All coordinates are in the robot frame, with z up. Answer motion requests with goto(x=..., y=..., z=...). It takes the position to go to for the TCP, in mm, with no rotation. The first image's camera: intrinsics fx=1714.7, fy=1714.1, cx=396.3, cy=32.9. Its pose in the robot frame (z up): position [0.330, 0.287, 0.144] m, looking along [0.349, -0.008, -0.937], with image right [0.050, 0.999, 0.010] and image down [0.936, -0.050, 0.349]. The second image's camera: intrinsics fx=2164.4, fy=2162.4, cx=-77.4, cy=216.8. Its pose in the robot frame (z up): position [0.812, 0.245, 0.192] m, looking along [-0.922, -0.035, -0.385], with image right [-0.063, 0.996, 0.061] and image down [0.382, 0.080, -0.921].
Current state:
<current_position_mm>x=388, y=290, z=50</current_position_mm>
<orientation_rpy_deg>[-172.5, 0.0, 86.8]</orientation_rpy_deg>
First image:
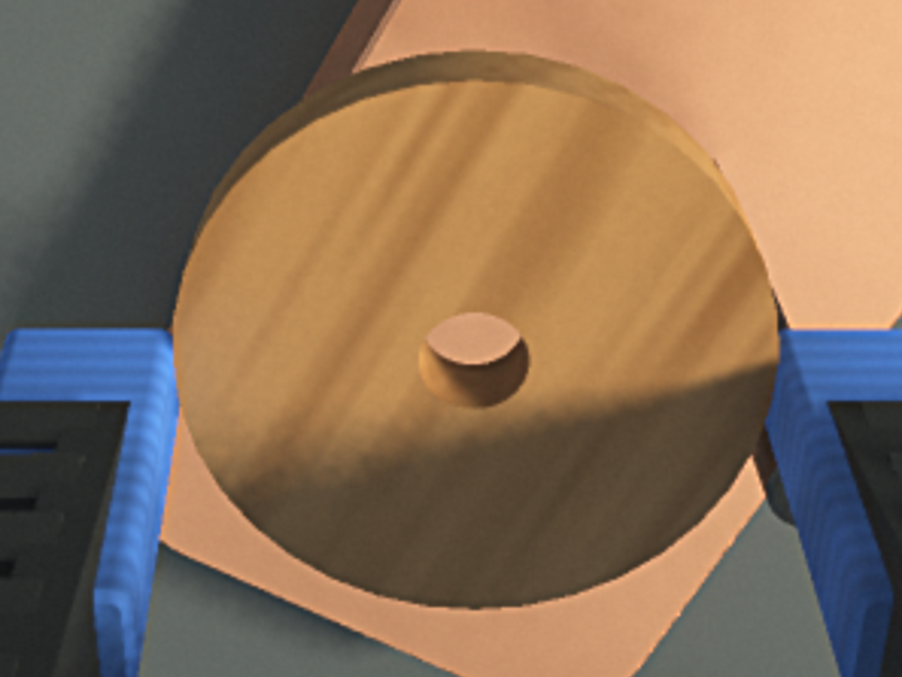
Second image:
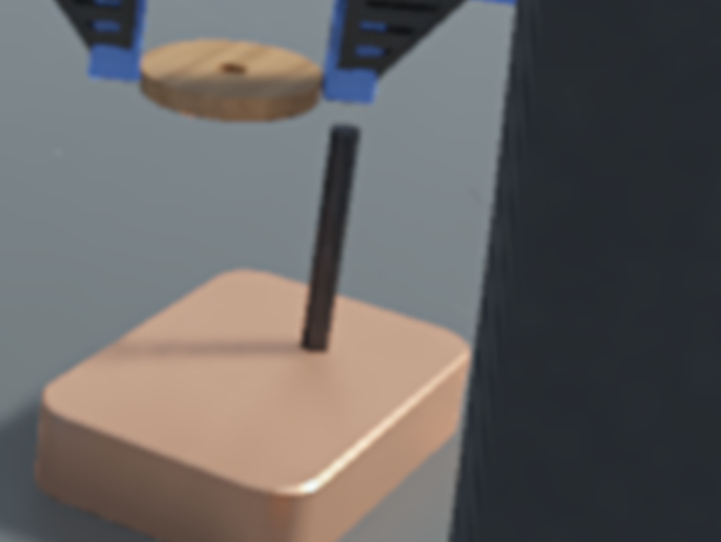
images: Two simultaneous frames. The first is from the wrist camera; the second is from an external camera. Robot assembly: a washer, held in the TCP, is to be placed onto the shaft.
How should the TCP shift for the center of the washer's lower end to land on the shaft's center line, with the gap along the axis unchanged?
goto(x=403, y=312, z=50)
